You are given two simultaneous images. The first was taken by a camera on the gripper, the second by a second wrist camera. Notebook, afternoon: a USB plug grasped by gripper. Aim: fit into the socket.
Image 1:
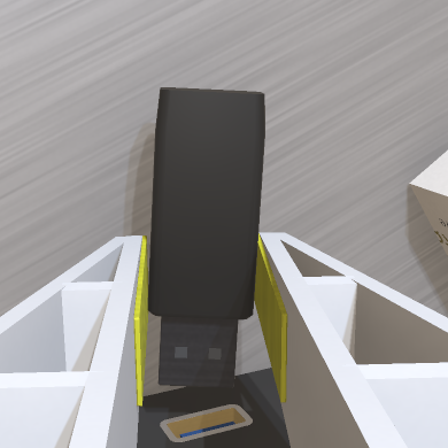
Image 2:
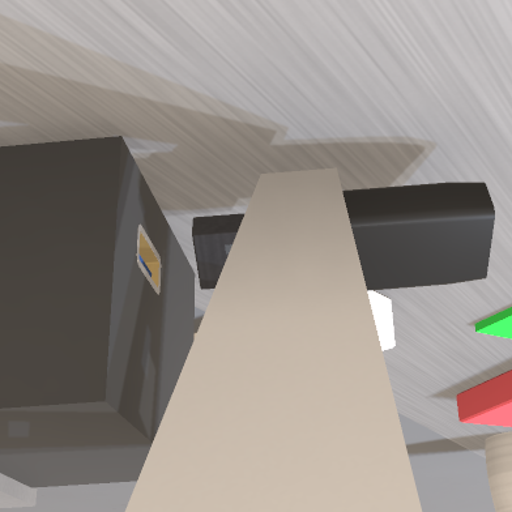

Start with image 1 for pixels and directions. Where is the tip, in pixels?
(195, 381)
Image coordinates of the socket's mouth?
(206, 422)
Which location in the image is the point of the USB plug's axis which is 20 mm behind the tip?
(202, 260)
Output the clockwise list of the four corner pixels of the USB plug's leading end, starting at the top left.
(158, 374), (231, 377), (234, 388), (157, 385)
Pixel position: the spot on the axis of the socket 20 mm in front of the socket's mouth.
(204, 309)
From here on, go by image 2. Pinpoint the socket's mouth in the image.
(149, 260)
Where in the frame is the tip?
(196, 254)
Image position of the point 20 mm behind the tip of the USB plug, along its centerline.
(322, 244)
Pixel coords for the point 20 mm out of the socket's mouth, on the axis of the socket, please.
(272, 250)
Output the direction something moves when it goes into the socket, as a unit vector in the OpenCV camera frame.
[-0.99, 0.08, 0.06]
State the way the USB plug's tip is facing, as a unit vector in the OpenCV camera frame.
[-1.00, 0.08, -0.04]
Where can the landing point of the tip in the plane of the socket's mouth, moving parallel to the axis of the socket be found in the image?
(146, 258)
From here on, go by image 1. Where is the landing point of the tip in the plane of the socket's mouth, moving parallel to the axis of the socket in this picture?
(196, 426)
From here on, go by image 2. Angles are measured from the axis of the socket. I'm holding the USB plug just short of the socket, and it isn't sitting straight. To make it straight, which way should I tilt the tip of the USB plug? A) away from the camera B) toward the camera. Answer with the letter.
A
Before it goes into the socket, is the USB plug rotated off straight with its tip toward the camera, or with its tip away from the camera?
It's rotated with its tip toward the camera.
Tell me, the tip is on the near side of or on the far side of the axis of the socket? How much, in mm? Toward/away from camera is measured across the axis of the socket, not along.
2.0 mm to the near side
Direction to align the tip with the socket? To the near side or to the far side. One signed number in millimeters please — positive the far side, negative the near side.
2.0
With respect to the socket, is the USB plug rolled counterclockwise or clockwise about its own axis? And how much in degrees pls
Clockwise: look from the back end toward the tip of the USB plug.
22° clockwise
